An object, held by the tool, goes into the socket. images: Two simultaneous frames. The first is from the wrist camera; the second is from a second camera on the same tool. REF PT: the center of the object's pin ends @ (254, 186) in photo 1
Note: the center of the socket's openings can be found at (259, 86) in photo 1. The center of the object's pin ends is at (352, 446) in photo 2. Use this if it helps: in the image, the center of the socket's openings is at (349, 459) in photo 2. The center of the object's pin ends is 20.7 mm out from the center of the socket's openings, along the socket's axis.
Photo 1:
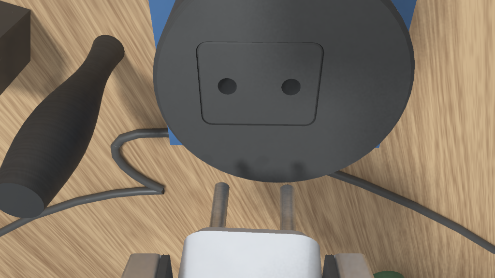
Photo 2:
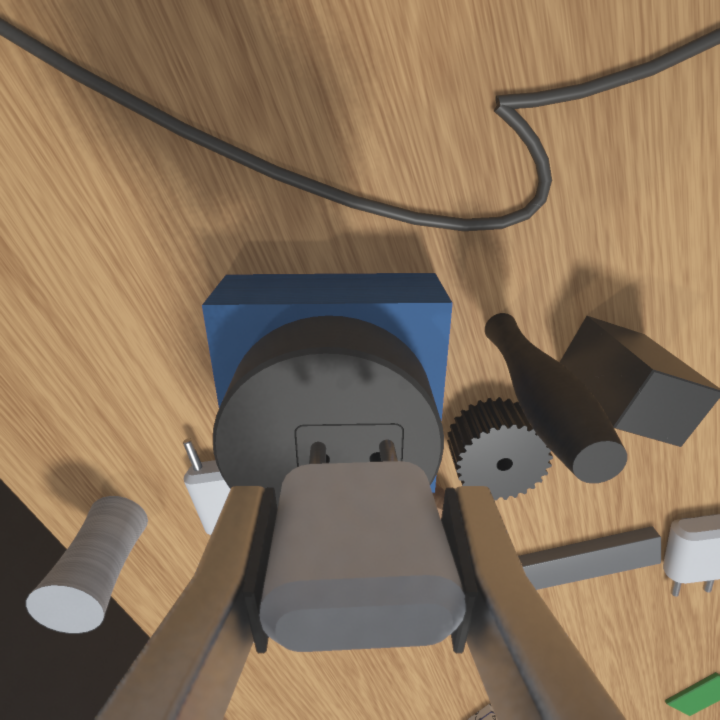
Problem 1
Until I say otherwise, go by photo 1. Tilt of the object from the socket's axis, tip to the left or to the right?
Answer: right
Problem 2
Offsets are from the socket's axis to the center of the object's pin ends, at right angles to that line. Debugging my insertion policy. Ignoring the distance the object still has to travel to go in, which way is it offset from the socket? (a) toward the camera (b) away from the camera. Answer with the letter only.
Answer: b
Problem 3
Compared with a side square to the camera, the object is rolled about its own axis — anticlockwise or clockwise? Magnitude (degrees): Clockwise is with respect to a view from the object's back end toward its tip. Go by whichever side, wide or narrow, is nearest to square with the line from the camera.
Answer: 1° anticlockwise
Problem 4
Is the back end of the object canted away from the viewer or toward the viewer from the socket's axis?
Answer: away
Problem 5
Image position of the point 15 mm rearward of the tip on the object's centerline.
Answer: (252, 231)
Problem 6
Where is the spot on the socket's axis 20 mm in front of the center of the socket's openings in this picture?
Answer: (259, 127)
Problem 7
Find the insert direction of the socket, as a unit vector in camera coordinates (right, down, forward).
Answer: [0.02, -0.63, 0.78]
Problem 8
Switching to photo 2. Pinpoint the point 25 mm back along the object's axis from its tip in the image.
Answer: (356, 503)
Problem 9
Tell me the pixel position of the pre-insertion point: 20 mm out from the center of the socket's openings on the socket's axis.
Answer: (350, 502)
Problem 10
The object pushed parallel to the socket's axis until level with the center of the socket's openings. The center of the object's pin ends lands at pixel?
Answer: (351, 406)
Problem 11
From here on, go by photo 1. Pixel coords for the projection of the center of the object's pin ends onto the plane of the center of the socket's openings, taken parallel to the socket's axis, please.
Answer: (255, 141)
